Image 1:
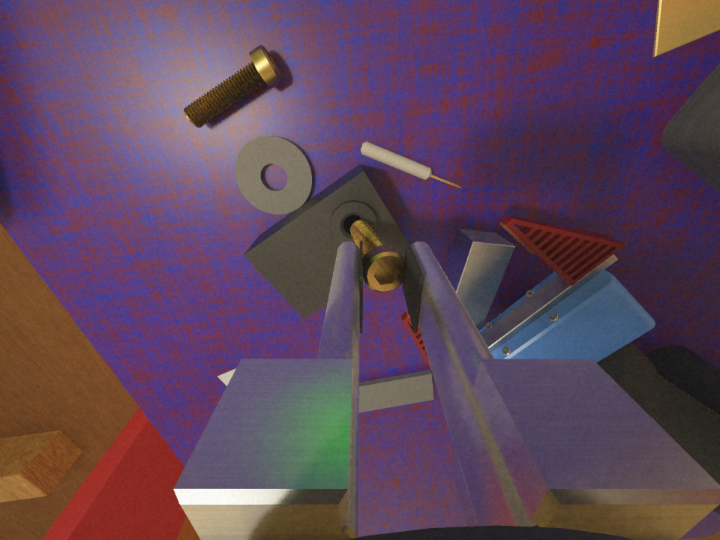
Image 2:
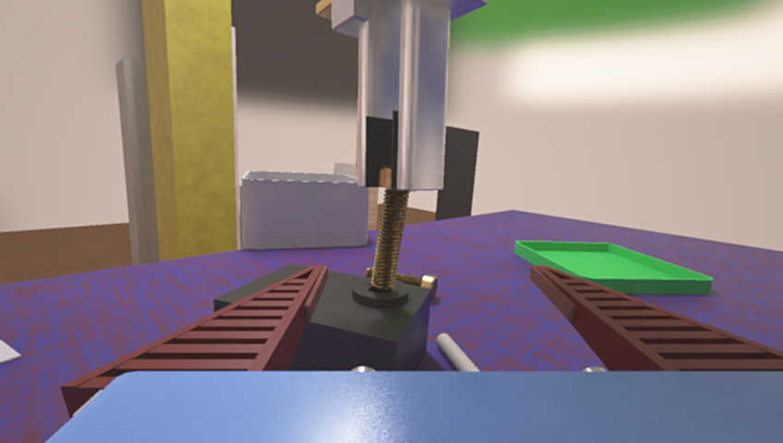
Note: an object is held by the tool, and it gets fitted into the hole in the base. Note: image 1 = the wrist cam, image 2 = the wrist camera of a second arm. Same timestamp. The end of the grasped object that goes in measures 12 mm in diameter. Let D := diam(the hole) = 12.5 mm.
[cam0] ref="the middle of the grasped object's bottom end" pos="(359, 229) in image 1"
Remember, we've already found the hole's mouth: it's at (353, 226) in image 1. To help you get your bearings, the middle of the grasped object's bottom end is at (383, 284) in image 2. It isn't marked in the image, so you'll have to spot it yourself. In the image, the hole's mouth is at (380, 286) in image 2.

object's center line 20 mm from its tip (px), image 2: (388, 246)
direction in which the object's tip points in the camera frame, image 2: [-0.14, 0.95, 0.28]
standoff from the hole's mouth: 2.8 mm
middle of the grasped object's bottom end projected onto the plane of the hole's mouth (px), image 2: (382, 289)
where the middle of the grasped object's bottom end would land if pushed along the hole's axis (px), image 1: (359, 228)
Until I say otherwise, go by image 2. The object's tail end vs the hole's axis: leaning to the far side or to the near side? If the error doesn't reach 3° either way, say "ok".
near side
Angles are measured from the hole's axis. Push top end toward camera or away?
away
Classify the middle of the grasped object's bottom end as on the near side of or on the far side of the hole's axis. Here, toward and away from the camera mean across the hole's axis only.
near side
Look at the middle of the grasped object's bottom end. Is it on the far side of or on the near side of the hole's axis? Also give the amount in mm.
3.4 mm to the near side
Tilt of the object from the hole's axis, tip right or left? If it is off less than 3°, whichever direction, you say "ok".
left
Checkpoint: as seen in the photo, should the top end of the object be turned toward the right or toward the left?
left
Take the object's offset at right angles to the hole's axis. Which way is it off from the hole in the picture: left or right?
Right
